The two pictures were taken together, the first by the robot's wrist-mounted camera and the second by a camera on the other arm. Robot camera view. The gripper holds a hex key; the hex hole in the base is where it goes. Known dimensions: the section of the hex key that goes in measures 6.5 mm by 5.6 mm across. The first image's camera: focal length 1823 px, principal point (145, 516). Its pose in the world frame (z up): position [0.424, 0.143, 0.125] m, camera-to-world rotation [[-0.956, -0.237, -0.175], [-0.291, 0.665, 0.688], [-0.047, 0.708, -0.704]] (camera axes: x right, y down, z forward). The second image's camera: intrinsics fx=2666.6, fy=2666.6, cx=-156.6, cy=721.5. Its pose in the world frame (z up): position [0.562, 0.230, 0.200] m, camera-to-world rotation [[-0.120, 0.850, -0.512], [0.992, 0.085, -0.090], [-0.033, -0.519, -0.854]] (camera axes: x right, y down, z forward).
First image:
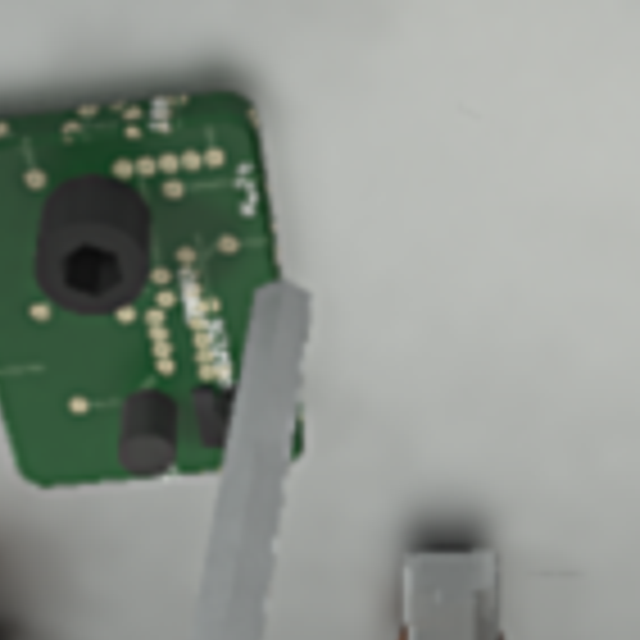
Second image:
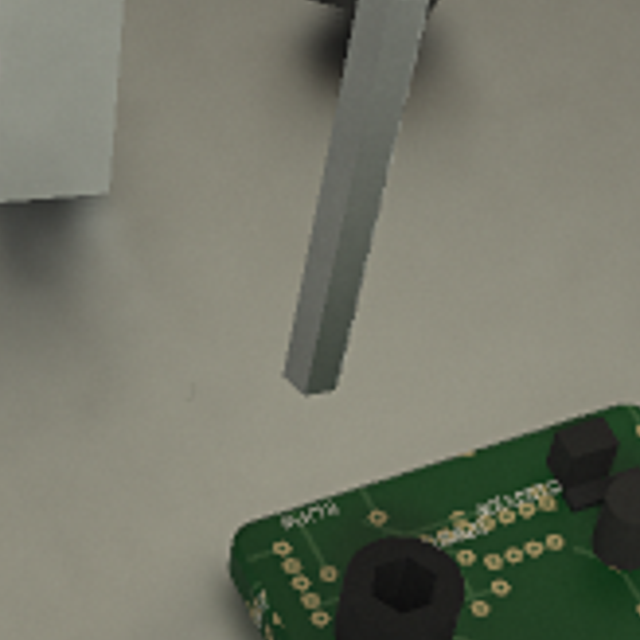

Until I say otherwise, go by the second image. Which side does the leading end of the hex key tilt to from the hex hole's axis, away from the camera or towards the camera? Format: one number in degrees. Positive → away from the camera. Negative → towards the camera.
6

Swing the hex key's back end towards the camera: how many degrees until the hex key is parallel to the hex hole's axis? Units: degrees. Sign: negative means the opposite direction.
-6

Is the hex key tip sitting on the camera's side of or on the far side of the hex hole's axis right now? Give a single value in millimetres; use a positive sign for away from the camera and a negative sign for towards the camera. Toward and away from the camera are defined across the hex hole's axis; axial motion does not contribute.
16

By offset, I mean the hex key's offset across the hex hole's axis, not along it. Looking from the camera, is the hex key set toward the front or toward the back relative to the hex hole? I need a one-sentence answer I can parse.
It is set toward the back.

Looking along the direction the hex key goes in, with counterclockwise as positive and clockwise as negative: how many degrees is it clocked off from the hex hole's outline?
-9°

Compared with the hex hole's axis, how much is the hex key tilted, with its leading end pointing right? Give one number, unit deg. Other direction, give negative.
-1
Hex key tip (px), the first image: (284, 302)
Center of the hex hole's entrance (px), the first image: (91, 270)
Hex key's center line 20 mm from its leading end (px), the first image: (262, 432)
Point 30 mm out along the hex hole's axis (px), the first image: (69, 464)
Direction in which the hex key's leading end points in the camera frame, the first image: [0.16, -0.68, 0.72]
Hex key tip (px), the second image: (312, 372)
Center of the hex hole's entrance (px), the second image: (404, 585)
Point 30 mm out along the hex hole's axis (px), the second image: (451, 405)
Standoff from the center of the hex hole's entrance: 12 mm
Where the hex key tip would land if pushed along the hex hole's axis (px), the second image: (300, 440)
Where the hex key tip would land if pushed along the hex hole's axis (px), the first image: (283, 232)
